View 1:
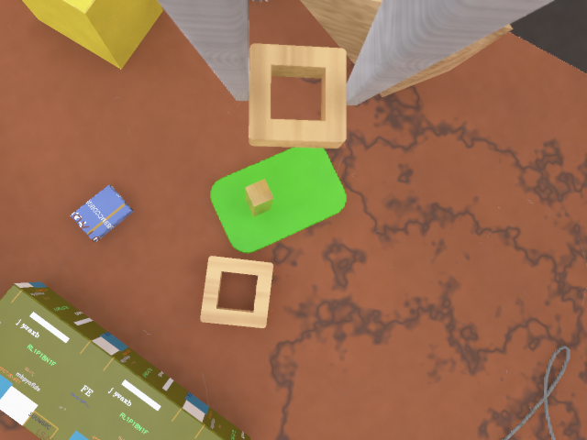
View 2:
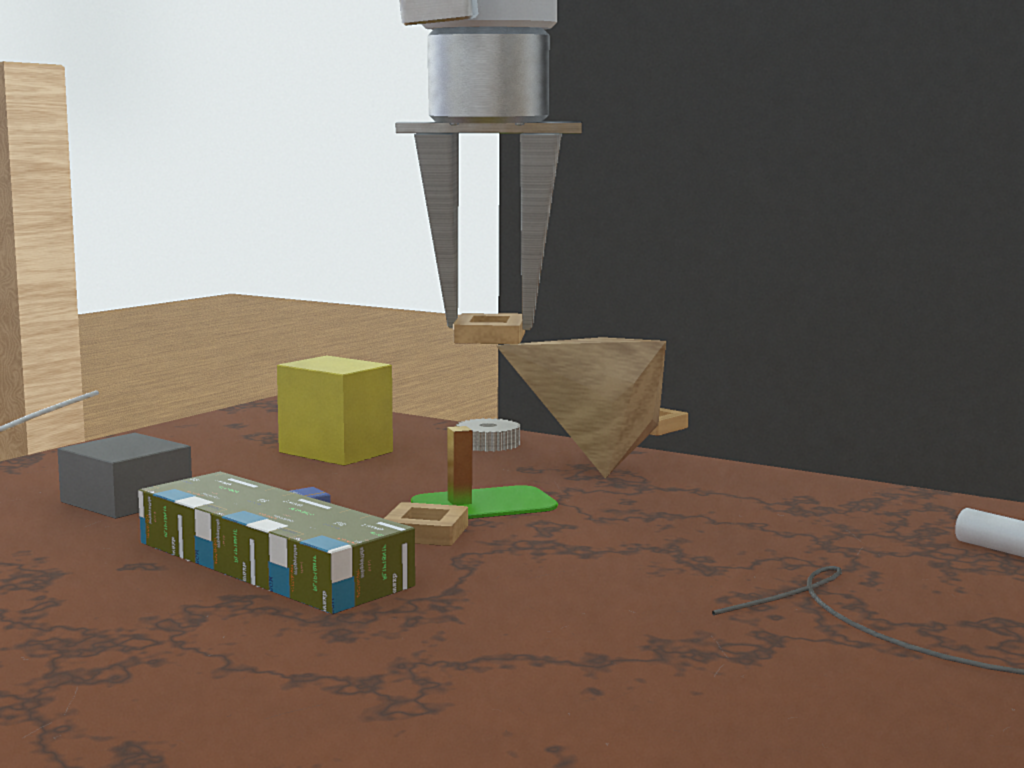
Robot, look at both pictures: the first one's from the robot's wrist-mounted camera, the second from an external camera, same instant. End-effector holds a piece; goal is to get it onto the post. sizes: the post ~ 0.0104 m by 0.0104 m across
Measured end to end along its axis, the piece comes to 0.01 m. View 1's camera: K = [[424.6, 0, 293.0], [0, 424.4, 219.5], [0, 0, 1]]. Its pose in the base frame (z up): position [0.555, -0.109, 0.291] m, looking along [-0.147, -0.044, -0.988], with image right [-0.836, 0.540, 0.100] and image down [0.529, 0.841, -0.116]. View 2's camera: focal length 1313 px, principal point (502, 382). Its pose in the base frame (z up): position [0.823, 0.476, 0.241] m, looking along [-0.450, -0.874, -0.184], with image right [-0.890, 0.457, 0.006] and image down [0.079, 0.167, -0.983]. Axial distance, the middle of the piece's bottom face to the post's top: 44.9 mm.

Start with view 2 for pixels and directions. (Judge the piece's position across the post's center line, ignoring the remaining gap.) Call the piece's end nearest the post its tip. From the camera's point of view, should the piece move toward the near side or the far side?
Toward the near side.
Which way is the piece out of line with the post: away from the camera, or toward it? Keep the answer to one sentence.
It is out of line away from the camera.
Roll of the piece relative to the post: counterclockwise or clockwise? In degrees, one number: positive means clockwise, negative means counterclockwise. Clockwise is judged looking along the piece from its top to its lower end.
25.4
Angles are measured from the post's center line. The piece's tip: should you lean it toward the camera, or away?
toward
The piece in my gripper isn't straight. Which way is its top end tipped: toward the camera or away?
Toward the camera.
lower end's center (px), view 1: (295, 102)
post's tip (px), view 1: (259, 192)
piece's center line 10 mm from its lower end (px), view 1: (298, 92)
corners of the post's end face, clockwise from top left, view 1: (245, 187), (264, 178), (273, 198), (254, 206)
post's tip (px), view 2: (459, 428)
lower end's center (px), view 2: (489, 337)
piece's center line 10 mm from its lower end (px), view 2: (489, 319)
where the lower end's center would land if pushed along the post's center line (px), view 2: (489, 418)
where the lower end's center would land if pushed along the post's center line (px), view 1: (286, 137)
